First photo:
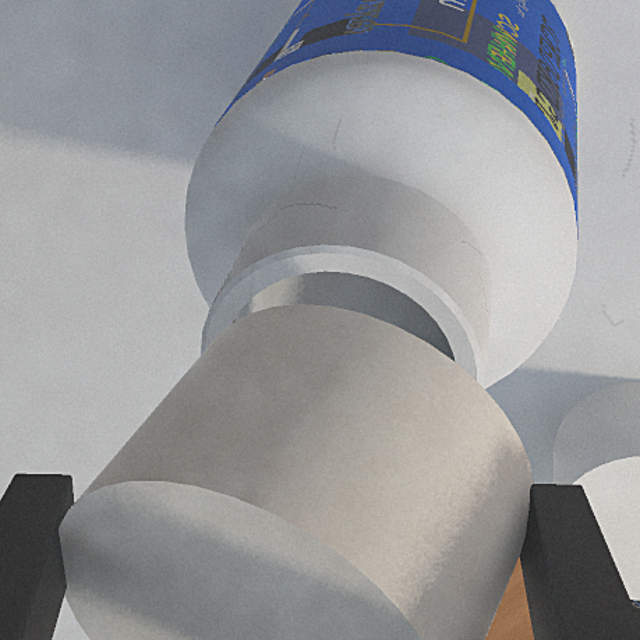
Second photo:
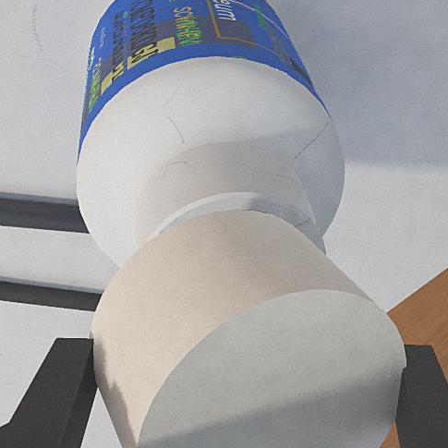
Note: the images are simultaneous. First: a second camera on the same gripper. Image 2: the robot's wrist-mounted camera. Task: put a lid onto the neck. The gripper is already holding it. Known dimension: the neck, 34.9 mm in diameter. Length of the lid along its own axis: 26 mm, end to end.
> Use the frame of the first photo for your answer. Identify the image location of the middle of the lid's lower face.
(360, 453)
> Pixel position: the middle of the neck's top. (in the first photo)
(340, 372)
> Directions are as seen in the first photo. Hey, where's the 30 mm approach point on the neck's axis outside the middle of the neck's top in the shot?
(285, 551)
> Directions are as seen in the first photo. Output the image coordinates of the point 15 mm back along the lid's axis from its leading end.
(298, 553)
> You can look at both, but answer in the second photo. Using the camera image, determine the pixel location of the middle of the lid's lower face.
(215, 321)
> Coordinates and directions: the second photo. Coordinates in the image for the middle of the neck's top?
(234, 275)
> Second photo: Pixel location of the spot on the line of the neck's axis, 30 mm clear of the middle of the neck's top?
(258, 397)
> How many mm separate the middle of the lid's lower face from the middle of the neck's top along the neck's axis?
13.2 mm
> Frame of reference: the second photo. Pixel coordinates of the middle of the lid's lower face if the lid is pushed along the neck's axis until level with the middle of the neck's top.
(208, 273)
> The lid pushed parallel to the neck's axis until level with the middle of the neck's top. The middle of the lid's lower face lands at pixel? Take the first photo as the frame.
(378, 383)
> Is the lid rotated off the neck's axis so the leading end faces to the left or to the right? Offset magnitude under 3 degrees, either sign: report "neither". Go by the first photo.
Right
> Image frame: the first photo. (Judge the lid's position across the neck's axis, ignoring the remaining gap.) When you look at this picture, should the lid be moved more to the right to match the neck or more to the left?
left
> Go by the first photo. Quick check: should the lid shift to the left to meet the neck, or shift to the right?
It should shift to the left.
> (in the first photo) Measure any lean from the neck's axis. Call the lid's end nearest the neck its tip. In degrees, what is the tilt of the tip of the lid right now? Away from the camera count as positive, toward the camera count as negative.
-10°
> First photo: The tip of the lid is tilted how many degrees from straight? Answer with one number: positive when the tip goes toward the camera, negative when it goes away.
+10°
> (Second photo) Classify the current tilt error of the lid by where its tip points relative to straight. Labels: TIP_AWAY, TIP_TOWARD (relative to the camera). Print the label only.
TIP_AWAY
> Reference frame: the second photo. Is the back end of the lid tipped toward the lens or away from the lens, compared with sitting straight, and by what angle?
Toward the lens, 5°
